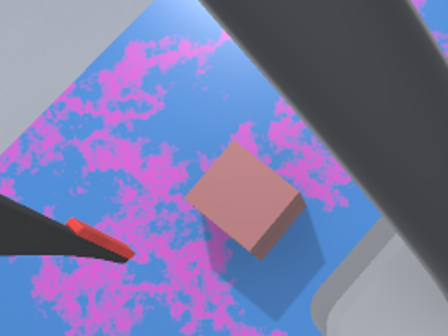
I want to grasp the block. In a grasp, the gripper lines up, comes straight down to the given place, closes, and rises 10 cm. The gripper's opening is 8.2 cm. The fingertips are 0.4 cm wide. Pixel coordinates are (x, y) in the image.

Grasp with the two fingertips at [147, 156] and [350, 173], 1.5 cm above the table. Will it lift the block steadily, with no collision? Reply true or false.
false
